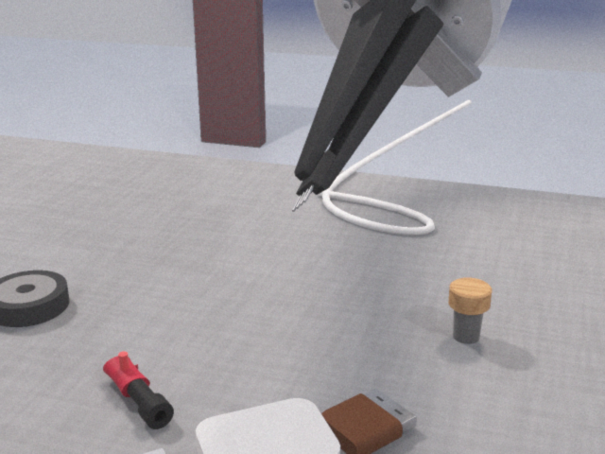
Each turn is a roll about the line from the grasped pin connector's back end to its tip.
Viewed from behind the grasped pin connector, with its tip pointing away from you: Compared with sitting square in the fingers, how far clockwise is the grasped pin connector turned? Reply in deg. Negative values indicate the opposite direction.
7.7
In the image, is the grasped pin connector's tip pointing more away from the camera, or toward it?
Toward
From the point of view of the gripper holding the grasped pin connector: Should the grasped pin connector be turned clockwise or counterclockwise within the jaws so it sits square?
Counterclockwise
